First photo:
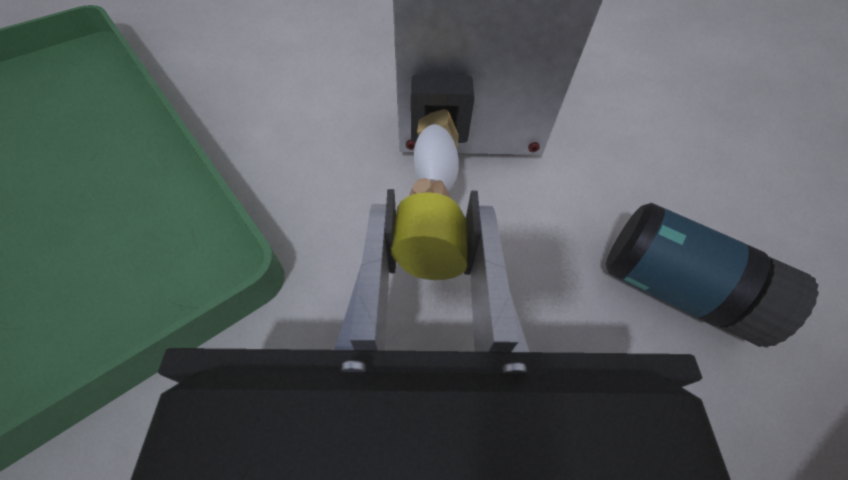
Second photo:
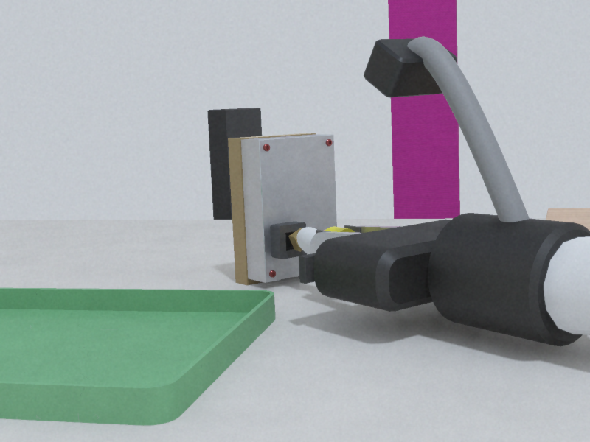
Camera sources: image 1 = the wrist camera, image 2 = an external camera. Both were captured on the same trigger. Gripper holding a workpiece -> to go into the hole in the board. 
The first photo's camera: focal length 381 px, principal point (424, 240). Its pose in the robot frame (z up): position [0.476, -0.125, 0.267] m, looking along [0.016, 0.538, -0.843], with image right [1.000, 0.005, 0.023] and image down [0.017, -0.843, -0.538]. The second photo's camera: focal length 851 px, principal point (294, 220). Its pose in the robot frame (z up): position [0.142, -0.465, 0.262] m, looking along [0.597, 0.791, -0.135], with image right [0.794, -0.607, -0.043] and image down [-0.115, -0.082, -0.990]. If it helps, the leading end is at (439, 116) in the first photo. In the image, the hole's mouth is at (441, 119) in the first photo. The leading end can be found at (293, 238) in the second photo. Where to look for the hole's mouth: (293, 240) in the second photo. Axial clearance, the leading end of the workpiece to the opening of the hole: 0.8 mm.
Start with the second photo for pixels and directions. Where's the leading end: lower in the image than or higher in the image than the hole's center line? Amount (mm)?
2 mm higher
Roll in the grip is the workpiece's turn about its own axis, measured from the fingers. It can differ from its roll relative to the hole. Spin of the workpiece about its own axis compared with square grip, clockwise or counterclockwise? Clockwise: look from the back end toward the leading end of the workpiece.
Counterclockwise
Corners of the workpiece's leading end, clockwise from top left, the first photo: (430, 113), (444, 109), (448, 120), (435, 124)
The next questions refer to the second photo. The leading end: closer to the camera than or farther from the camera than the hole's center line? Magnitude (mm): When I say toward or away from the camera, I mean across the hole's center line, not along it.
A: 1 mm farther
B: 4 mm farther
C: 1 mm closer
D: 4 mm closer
C
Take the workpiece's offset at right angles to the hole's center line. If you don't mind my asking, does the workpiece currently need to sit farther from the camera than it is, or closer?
farther
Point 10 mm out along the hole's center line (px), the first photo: (441, 138)
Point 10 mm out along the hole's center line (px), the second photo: (302, 242)
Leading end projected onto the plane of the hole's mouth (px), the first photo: (439, 115)
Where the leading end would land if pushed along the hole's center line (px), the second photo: (292, 238)
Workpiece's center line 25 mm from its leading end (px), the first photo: (436, 166)
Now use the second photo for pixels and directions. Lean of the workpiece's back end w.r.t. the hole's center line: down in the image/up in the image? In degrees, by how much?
1° down
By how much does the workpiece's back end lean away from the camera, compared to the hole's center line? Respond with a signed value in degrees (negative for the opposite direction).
-4
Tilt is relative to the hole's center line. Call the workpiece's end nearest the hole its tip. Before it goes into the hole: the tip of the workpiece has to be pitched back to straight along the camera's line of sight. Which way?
Toward the lens
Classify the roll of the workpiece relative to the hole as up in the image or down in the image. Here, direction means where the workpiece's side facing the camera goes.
Down
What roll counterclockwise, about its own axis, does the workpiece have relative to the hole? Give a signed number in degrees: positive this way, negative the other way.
+24
